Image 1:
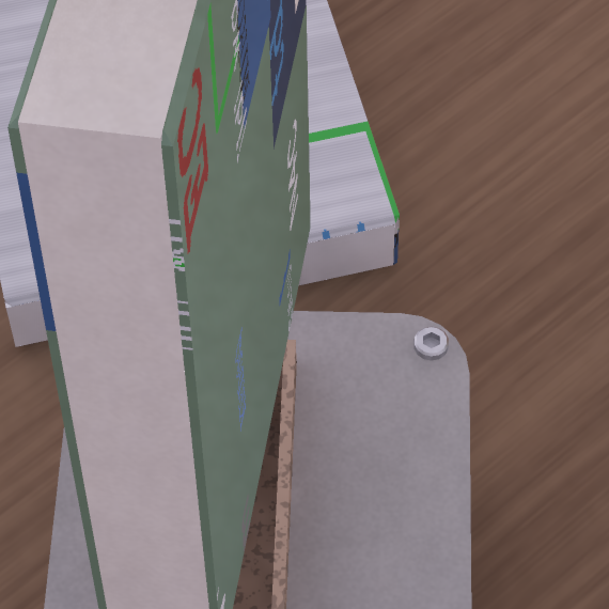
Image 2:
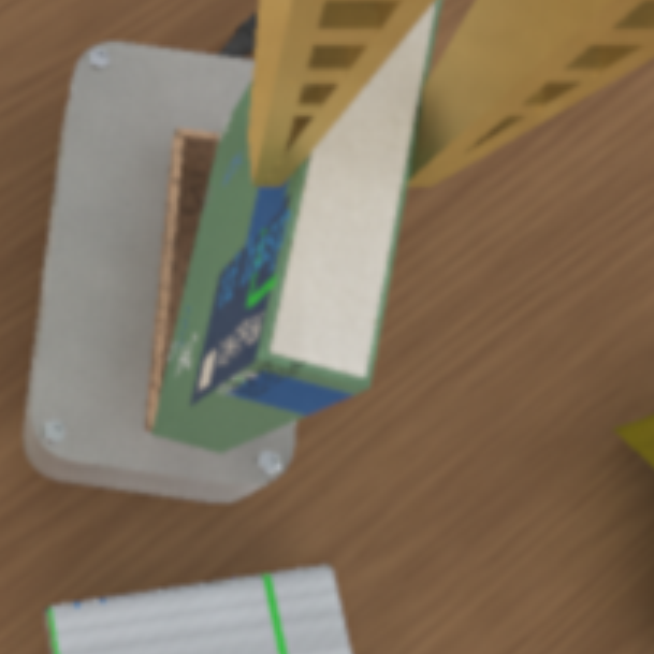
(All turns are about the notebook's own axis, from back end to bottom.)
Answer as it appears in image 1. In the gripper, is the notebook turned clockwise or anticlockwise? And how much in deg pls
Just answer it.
Clockwise, 16°
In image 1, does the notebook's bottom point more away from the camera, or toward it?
Away
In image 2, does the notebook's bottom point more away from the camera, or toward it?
Away
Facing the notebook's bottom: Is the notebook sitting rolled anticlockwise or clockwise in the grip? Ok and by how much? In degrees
Anticlockwise, 16°
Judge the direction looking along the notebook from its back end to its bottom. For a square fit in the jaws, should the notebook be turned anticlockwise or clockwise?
Anticlockwise
